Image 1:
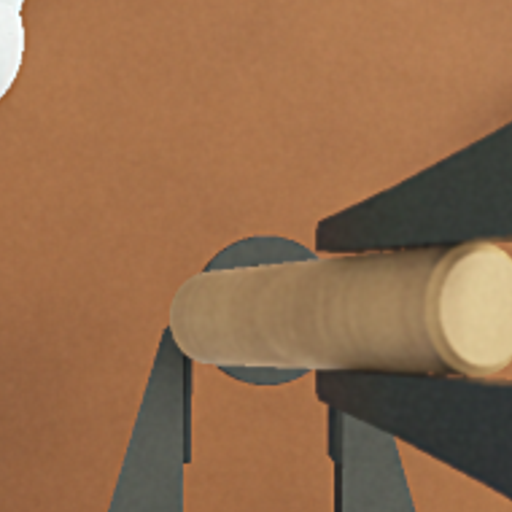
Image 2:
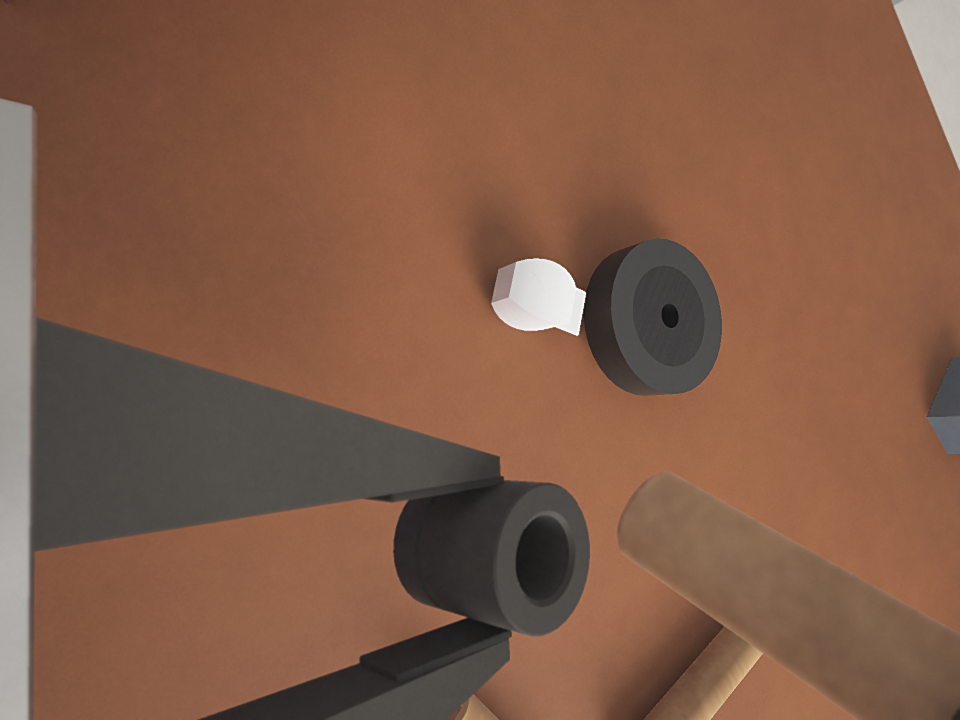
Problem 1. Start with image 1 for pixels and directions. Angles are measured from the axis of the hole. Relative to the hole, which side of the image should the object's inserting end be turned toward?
Right

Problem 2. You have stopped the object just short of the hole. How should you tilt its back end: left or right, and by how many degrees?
Left, 26°

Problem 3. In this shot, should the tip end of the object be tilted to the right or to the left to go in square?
It should be tilted to the right.

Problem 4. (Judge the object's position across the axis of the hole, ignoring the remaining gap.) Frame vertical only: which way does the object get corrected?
Toward the top

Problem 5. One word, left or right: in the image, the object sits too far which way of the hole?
left

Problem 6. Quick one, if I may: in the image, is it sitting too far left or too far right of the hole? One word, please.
left
